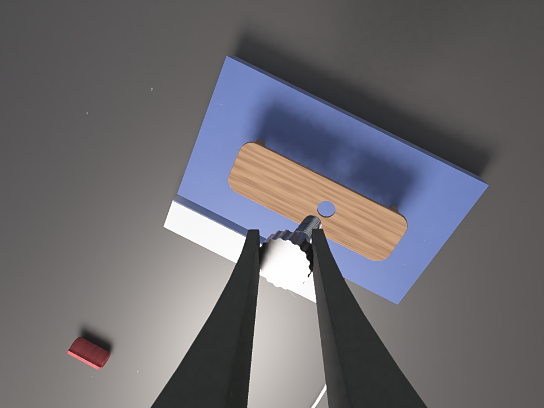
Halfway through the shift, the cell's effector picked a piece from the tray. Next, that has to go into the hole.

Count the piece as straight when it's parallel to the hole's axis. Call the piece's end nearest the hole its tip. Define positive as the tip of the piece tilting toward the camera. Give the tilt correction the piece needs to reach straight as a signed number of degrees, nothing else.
-2

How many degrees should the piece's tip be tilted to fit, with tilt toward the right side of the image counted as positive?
-11°

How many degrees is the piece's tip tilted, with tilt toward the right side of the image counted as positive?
11°

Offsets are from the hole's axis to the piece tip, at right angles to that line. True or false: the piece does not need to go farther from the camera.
False

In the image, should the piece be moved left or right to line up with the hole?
Right
